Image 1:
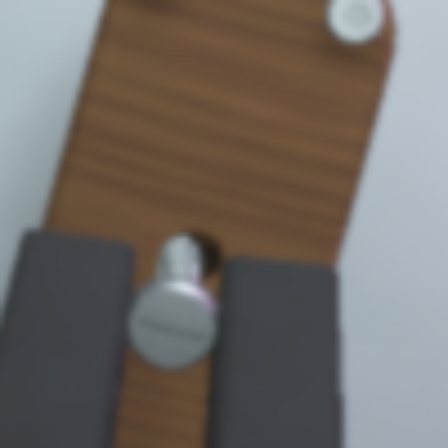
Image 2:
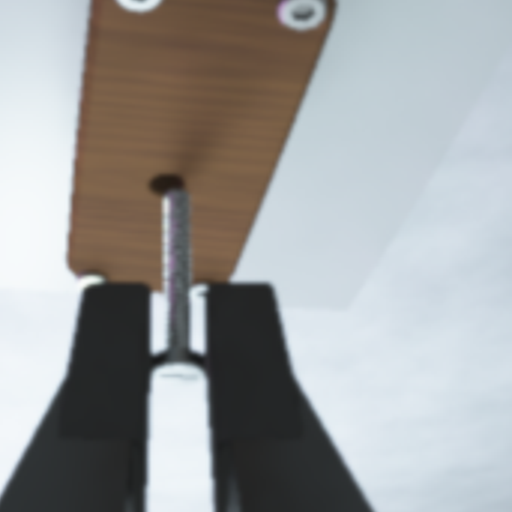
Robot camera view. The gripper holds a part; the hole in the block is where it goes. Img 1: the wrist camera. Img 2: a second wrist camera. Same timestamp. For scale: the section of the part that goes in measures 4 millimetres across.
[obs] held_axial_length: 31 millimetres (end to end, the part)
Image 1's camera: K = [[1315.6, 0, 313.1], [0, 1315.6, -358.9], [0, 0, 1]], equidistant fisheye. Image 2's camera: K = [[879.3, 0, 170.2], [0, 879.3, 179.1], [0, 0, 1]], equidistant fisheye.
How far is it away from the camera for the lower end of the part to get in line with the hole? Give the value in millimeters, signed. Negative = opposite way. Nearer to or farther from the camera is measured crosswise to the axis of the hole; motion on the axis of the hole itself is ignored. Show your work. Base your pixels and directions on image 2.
Leading end at [177, 195], hole at [167, 185]
Gap along the axis ≈ 1.6 mm
Pushed straight in, it lands at [177, 187]
Its miss has a component of 1.7 px away from the camera
Scale that way ≈ 3.86 px/mm
Offset = 1.7 / 3.86 = 0.4 mm
So: -0.4
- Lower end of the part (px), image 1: [180, 256]
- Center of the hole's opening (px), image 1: [194, 259]
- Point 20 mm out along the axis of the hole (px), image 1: [191, 301]
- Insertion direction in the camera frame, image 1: [-0.07, 0.27, 0.96]
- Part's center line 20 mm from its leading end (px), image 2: [178, 308]
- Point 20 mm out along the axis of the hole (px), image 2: [167, 297]
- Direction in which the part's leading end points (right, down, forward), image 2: [0.00, -0.80, 0.61]
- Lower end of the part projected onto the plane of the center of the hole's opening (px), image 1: [180, 253]
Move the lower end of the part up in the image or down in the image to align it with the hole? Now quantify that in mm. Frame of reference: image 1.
0.6 mm down
